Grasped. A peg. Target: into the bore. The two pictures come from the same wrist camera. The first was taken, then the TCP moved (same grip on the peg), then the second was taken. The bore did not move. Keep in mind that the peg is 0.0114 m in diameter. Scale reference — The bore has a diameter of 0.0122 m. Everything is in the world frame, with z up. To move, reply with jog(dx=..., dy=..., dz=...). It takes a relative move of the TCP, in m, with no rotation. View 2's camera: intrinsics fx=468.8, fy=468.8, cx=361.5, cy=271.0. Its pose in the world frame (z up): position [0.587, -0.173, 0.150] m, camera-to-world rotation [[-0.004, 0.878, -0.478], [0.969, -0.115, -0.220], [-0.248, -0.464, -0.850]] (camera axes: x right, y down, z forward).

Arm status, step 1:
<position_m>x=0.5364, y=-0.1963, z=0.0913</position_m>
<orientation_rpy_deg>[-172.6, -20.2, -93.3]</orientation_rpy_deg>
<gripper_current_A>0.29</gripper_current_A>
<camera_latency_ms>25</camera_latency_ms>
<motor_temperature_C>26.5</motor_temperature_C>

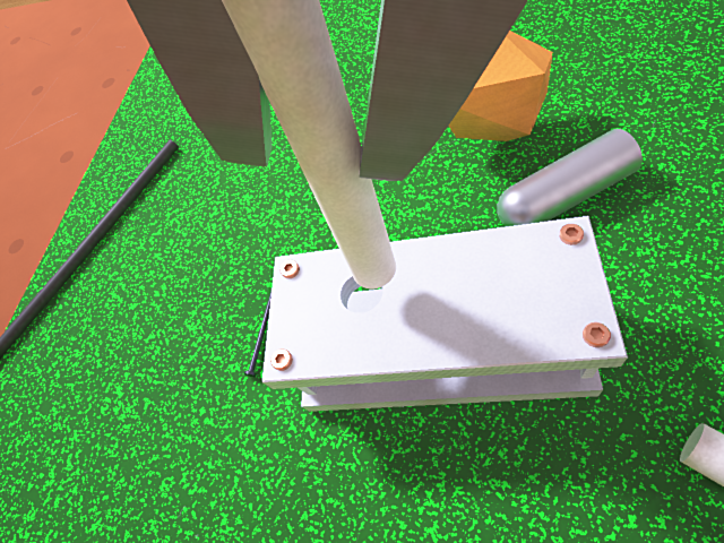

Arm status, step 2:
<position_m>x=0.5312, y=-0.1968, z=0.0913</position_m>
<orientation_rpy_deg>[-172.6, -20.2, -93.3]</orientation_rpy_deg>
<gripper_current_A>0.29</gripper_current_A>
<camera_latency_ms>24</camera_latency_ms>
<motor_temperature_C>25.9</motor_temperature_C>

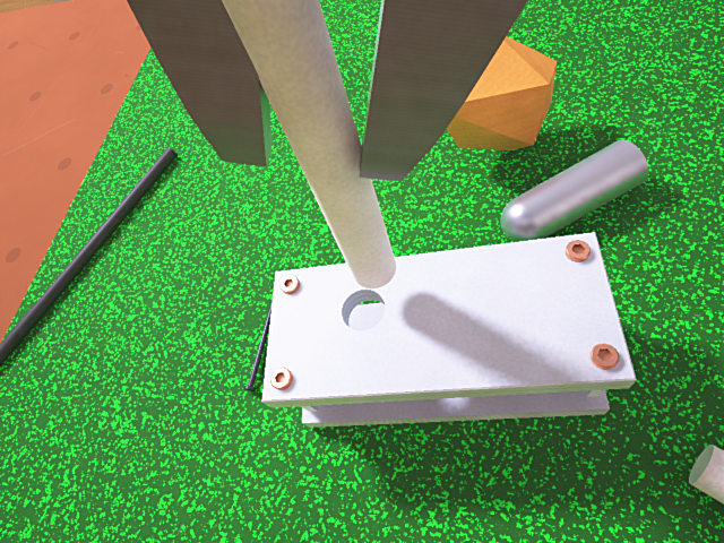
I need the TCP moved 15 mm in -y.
jog(dx=0.0000, dy=-0.0150, dz=0.0000)

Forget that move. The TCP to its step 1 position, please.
jog(dx=0.0052, dy=0.0005, dz=0.0000)
